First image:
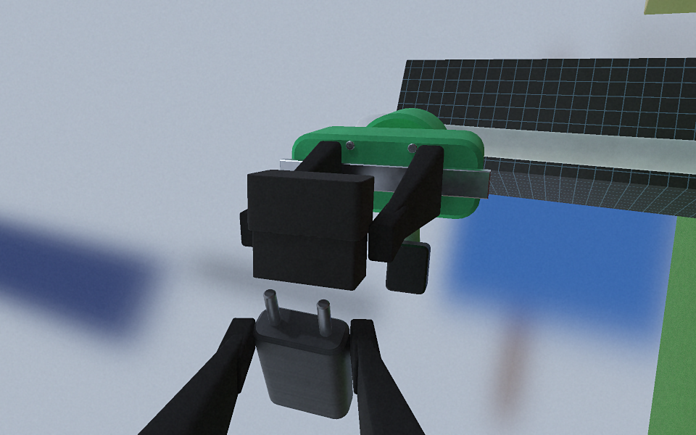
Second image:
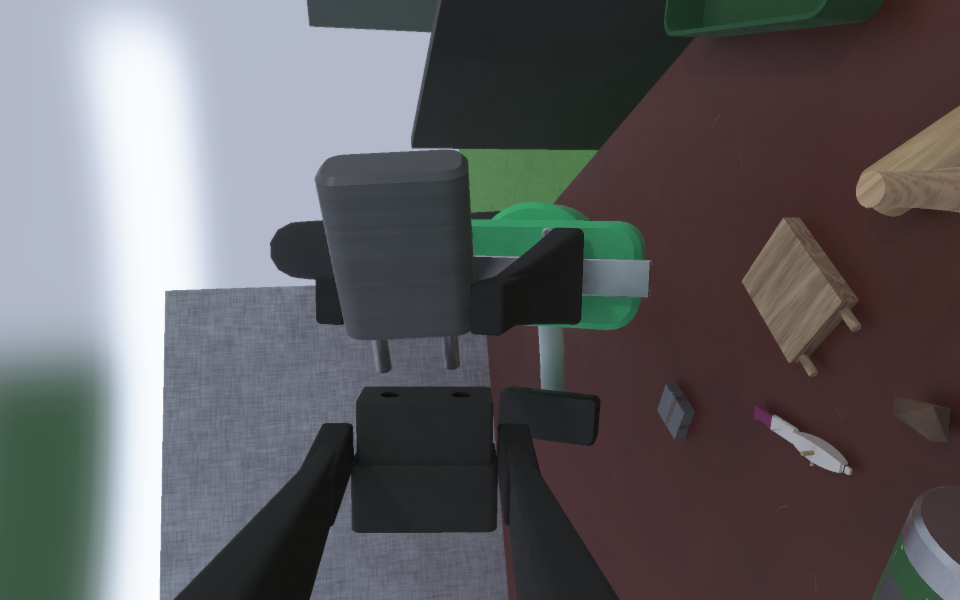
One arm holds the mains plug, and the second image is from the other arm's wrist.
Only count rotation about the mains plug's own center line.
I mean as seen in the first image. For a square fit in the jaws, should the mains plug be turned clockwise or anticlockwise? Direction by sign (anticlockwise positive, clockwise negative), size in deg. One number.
17
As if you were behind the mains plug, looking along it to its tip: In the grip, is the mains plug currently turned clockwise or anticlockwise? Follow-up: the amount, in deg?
anticlockwise, 17°
